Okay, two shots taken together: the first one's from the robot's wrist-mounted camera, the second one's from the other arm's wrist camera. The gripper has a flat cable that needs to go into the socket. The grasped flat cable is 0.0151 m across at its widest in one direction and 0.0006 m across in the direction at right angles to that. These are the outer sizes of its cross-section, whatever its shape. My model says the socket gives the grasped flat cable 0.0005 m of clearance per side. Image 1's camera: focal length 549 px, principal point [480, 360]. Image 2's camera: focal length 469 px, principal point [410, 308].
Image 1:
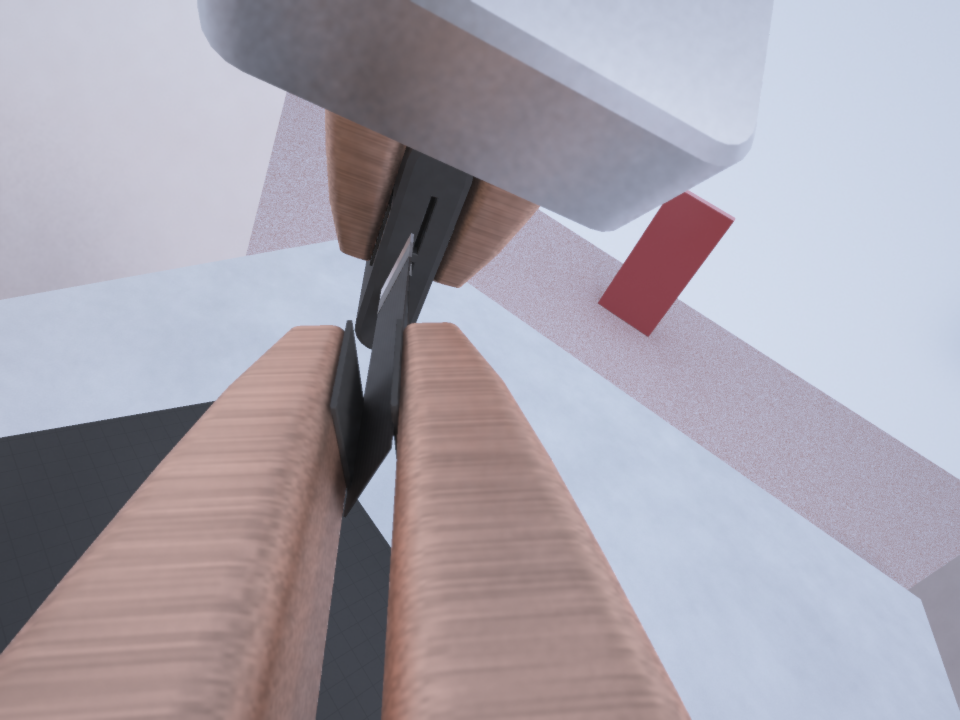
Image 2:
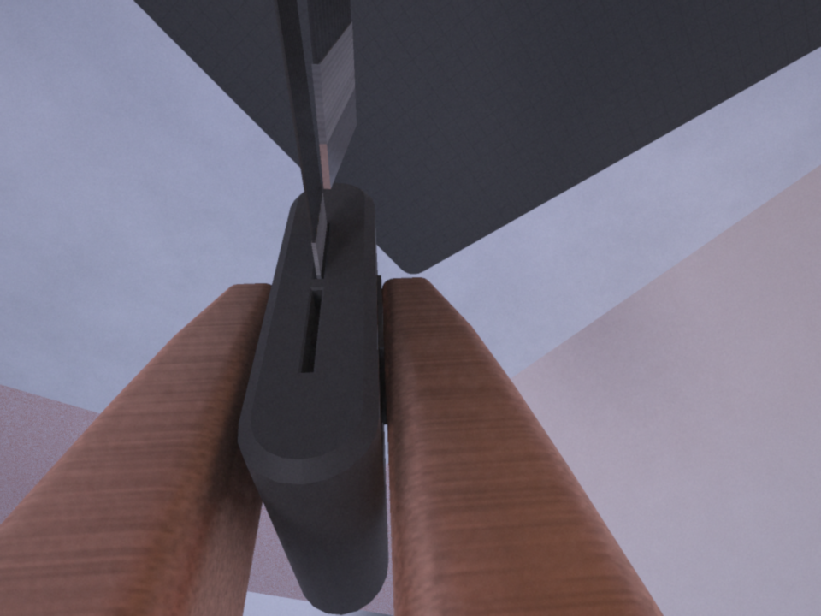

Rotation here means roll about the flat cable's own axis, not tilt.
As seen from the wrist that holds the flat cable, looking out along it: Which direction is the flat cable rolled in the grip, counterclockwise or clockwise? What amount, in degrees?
clockwise, 28°
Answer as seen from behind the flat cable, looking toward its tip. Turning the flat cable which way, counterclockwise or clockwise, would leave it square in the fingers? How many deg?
counterclockwise, 28°
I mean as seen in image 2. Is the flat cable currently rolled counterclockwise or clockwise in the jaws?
clockwise
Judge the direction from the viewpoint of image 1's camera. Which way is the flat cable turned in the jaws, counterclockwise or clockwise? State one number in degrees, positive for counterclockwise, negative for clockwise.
-28
